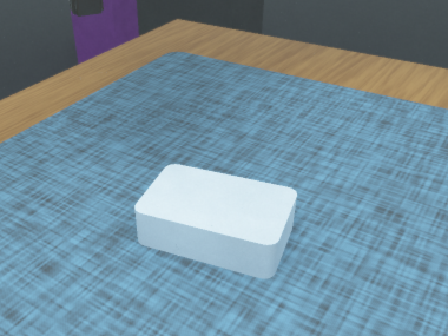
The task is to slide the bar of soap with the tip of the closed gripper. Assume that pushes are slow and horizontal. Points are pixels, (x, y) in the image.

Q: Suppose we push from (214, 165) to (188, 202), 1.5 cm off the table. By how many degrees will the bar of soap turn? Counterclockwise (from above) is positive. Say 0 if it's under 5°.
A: 30

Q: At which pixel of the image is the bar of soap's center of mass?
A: (215, 216)
